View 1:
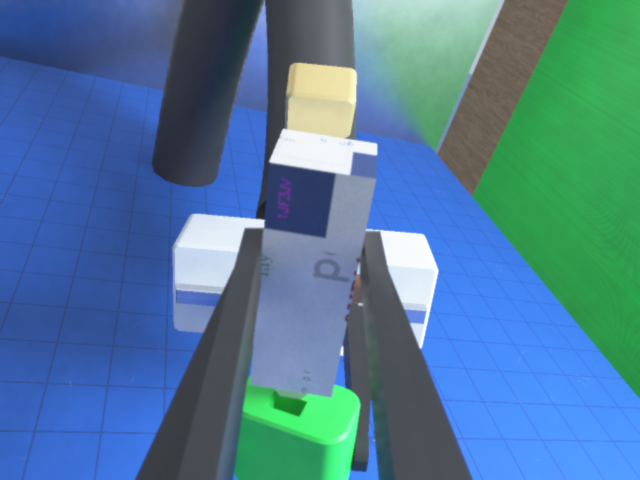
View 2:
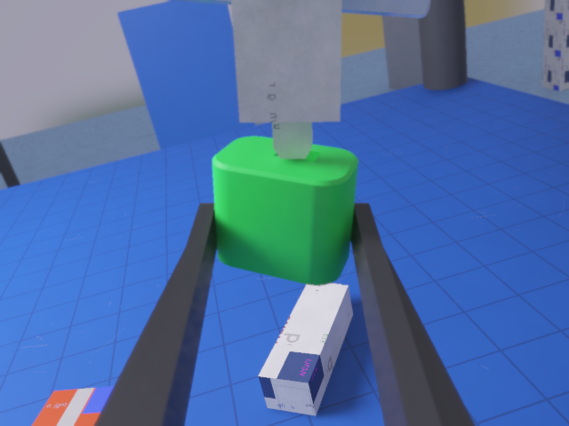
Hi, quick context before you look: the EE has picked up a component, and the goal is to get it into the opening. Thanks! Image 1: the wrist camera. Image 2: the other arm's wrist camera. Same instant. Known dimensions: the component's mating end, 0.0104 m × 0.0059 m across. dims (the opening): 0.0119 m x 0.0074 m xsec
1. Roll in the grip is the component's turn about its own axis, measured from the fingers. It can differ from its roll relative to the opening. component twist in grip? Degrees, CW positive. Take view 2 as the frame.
+5°

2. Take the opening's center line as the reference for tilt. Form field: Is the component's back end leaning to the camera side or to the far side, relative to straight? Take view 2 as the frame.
The back end leans 4° to the far side.

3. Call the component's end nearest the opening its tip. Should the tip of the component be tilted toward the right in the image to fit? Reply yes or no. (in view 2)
no

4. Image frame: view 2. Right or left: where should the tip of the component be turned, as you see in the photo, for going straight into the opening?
left

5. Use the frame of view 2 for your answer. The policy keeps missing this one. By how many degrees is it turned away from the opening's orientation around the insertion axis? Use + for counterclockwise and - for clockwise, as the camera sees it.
15°

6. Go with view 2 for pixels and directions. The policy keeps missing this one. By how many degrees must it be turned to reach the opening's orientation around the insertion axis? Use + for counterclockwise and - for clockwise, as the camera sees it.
-15°

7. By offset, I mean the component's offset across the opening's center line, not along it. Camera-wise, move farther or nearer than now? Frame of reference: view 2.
Farther

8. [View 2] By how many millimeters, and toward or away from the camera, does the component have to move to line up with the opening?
4 mm away from the camera.

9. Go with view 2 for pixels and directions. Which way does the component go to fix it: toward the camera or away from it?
Away from the camera, 4 mm.

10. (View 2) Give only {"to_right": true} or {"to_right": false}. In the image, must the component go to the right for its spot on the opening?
{"to_right": true}

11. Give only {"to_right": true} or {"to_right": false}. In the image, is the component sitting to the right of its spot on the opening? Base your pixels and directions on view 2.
{"to_right": false}

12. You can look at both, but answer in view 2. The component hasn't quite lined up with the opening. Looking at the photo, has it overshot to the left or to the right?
It has overshot to the left.
